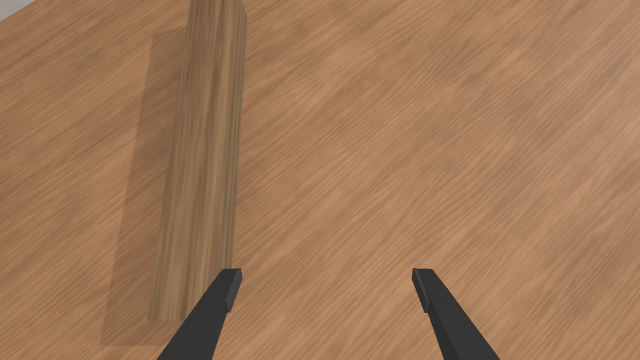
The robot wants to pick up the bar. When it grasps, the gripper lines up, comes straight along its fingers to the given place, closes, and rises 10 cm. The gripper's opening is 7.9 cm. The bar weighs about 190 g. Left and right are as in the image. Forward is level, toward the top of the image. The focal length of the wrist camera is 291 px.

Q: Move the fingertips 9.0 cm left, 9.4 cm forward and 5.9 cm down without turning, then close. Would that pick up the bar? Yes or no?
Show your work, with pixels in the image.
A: Open fingertips: (154, 140) and (258, 139)
Their height above the table: 2.5 cm
Way in: clear.
The fingers overlap it by 0.6 cm from their tips.
Width at the pads: 4.2 cm
Once gripped, the pads press on it head-on.
Weight: about 190 g
Center of mass: (208, 138)
The pads can hold that.
Answer: Yes
